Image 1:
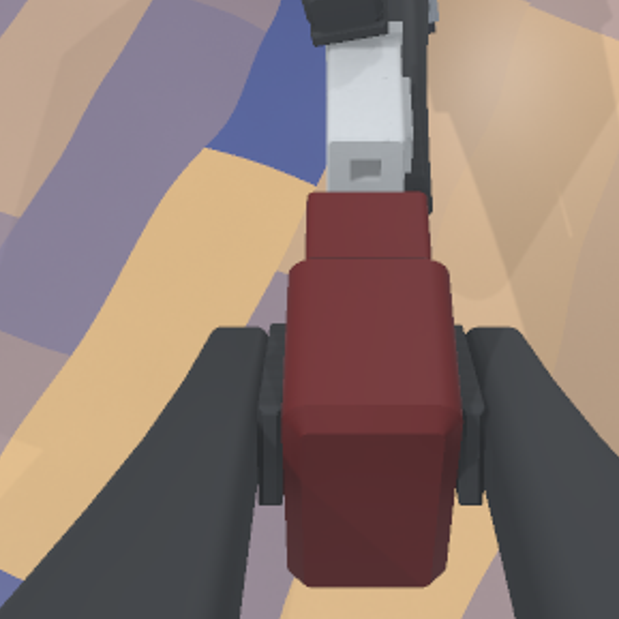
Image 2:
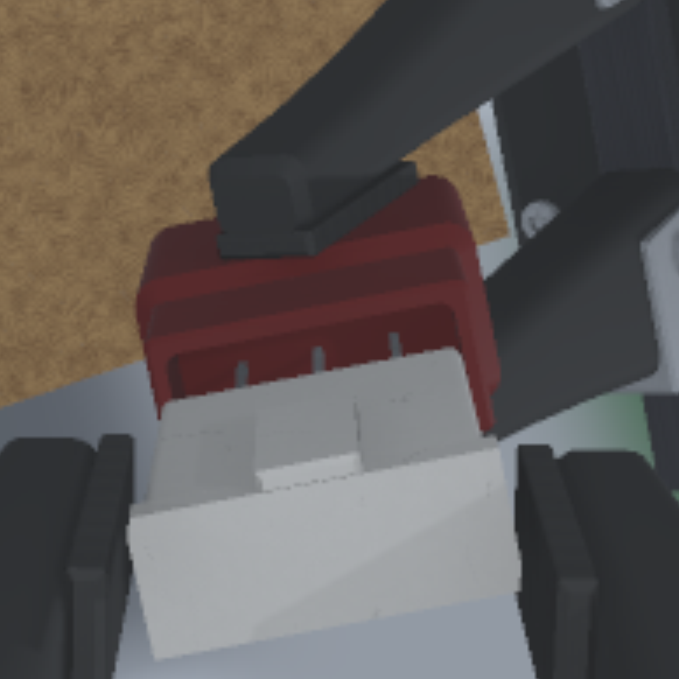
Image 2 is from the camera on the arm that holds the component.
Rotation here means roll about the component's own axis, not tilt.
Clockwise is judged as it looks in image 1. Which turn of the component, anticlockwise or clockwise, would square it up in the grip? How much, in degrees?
13° anticlockwise

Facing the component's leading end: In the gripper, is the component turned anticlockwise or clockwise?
Clockwise

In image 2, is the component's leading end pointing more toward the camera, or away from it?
Away
